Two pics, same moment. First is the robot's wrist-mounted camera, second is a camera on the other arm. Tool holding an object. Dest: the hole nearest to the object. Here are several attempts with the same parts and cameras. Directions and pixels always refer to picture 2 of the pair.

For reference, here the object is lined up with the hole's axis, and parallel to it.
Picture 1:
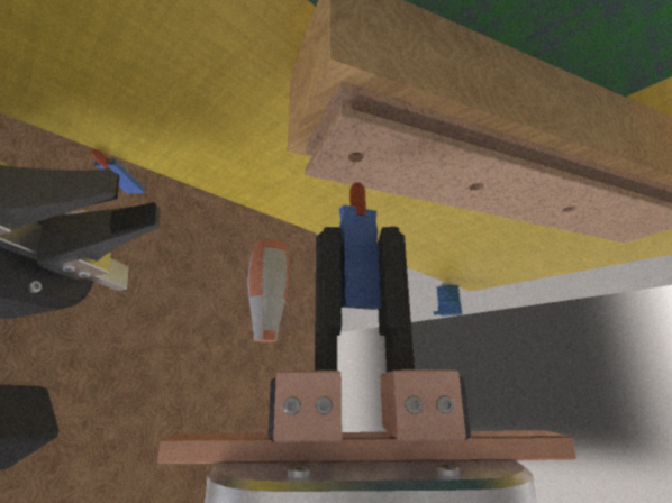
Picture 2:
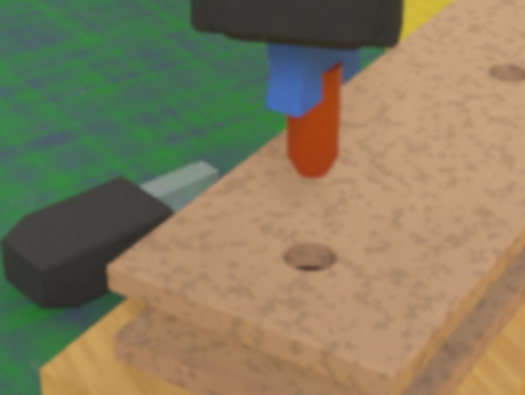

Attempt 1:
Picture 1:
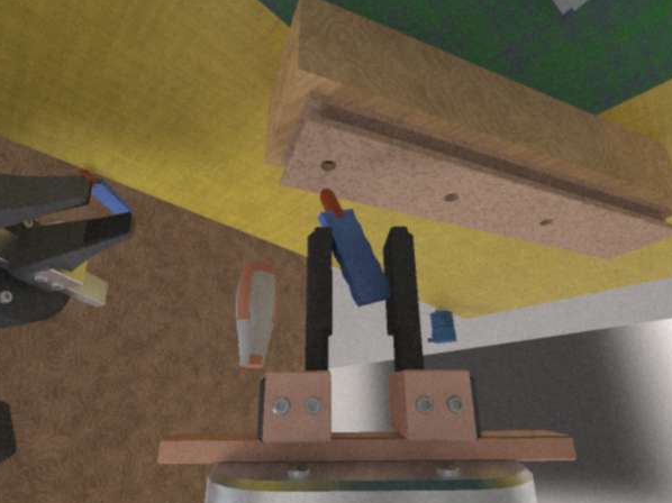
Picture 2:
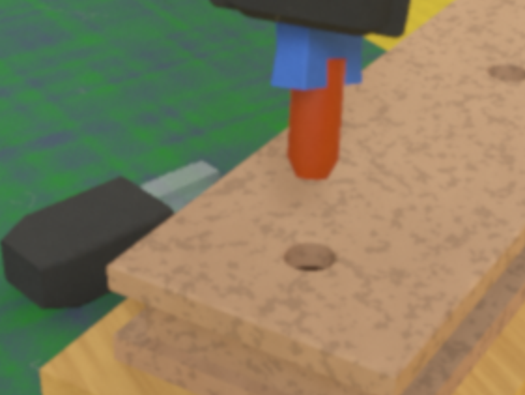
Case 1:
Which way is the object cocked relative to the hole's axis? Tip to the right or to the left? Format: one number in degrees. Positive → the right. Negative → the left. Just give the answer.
-2
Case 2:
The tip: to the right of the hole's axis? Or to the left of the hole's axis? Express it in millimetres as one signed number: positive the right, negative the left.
-0.1
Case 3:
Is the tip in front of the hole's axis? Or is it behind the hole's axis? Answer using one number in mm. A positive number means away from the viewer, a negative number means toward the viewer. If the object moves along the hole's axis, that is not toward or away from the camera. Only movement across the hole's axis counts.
-1.4
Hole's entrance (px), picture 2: (310, 254)

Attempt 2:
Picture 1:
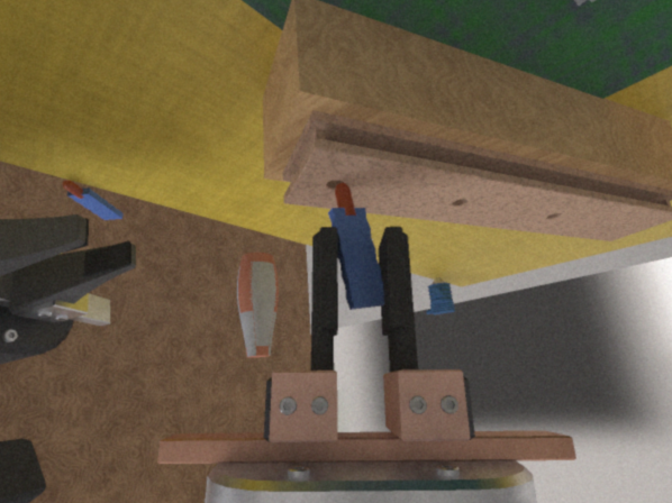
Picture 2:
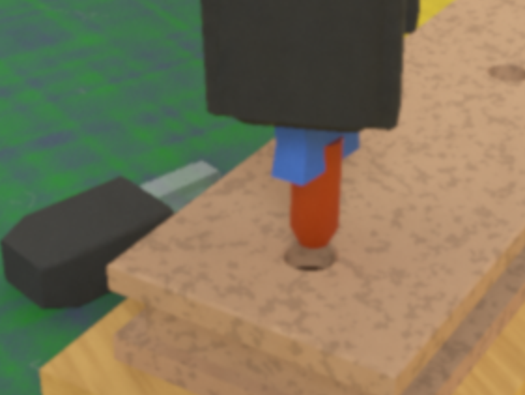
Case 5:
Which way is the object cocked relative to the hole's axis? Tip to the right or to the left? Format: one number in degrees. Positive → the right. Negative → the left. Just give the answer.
-1
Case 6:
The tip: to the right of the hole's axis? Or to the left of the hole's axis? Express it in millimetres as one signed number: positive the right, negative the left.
0.3
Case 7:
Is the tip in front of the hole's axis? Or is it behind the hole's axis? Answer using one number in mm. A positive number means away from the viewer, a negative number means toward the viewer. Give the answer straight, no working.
2.1
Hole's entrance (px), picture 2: (310, 254)

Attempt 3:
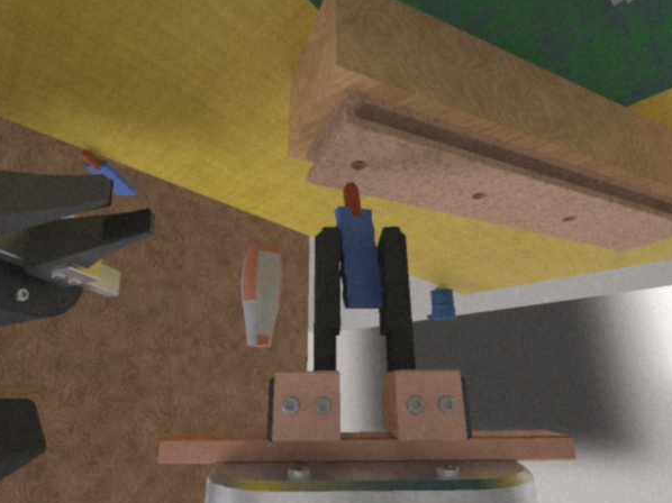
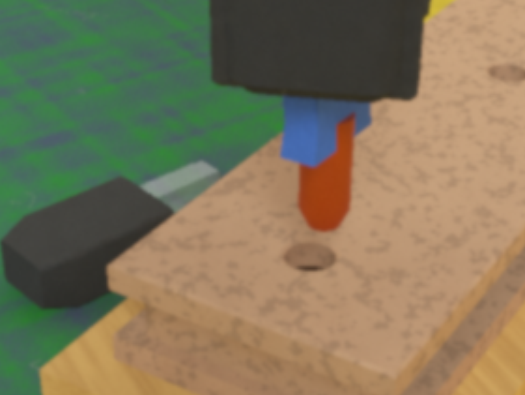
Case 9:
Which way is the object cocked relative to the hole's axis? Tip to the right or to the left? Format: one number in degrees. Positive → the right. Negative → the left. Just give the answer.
-1
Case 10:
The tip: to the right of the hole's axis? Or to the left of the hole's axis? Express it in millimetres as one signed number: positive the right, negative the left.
1.4
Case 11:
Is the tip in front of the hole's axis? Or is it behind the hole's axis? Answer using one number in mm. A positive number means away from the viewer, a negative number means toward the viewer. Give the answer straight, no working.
-3.6
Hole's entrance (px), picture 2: (310, 254)

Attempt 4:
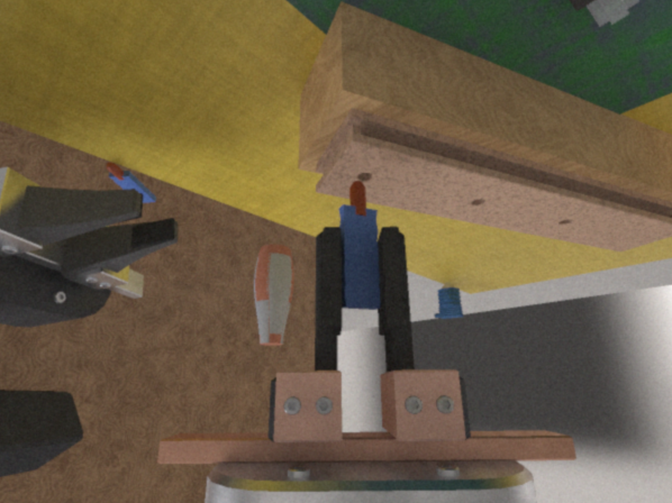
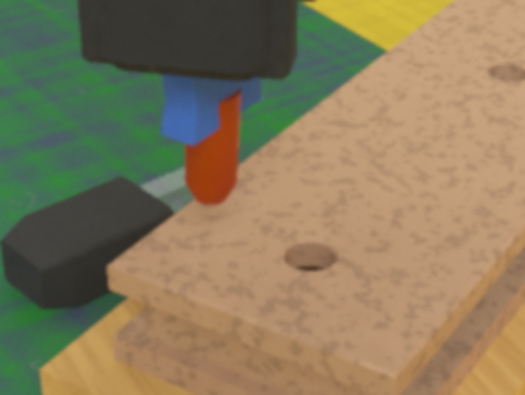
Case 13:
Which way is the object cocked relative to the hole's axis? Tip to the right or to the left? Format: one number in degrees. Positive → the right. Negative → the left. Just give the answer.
-3
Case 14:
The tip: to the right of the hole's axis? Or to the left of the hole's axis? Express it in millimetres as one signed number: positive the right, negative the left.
-11.2
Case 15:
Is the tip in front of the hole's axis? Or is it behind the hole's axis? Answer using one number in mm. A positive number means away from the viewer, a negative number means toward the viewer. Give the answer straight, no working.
-1.8
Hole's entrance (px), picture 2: (310, 254)

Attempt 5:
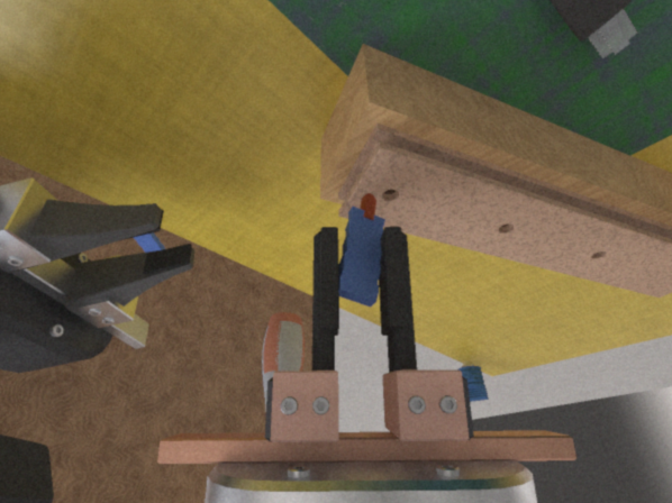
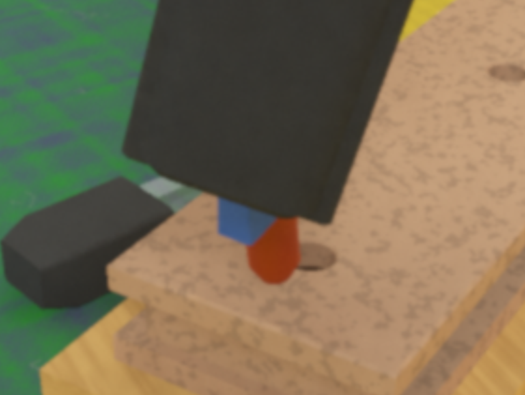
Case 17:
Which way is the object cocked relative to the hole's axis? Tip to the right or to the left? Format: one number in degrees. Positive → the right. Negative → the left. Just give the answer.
4
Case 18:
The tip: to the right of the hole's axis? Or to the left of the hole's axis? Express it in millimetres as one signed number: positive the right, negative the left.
-3.9
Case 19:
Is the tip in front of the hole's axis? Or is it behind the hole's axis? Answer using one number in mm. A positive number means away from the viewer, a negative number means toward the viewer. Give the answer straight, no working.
-7.9
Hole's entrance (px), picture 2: (310, 254)
